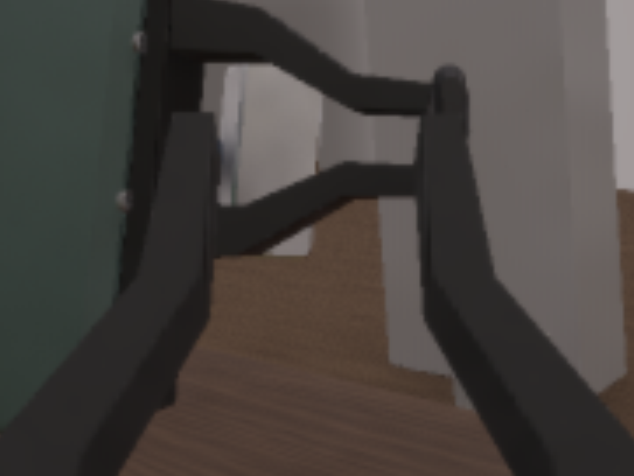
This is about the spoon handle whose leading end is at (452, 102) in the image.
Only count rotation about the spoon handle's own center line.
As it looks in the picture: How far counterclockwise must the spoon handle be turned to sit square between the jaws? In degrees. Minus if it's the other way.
-8

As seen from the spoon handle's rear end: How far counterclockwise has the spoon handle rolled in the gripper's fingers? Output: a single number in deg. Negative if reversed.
-8

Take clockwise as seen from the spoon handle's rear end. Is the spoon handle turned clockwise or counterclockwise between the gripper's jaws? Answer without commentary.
clockwise
